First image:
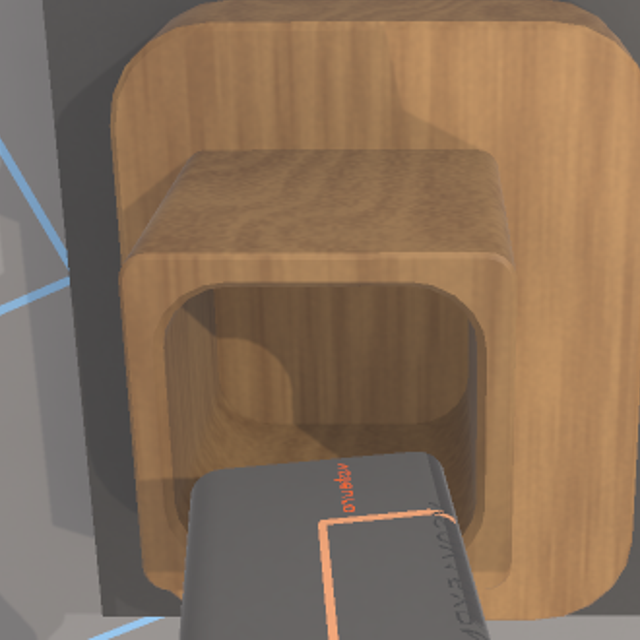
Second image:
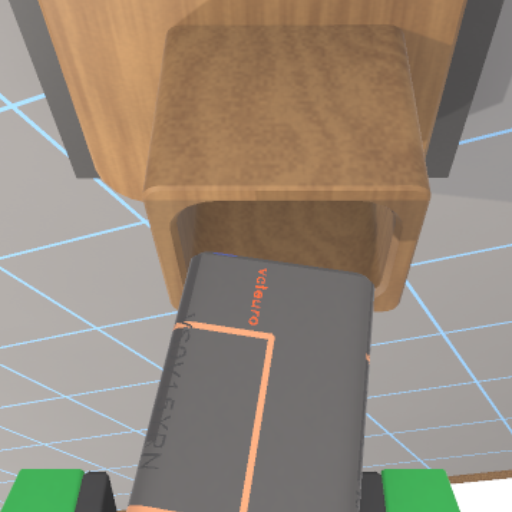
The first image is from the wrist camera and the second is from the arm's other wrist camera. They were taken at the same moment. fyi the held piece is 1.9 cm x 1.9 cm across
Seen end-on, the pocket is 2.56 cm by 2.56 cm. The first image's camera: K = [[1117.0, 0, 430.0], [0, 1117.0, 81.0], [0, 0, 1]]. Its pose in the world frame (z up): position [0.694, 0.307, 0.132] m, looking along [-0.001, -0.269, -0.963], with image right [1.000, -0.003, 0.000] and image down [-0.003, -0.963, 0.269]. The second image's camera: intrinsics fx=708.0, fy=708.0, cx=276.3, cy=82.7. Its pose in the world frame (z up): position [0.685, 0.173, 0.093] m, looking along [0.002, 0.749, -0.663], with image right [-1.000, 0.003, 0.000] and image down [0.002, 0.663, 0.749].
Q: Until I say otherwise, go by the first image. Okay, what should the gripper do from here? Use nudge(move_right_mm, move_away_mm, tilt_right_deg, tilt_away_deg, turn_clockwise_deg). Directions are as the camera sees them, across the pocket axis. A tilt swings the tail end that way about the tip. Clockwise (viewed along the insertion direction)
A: nudge(-1.5, -6.1, -9, 2, 0)
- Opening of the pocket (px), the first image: (322, 432)
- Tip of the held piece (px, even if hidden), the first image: (321, 563)
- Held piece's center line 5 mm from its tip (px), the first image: (325, 609)
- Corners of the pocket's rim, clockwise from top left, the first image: (156, 291), (478, 290), (475, 562), (177, 563)
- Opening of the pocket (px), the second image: (285, 259)
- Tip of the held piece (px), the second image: (282, 299)
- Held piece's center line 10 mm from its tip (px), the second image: (267, 393)
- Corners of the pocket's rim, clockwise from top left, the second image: (170, 204), (402, 203), (378, 303), (192, 303)
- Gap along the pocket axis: 8 mm
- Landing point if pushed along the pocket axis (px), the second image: (281, 233)
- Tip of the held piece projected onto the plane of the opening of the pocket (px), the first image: (330, 497)
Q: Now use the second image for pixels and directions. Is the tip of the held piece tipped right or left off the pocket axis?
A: Right
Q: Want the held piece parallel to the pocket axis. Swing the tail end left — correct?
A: No
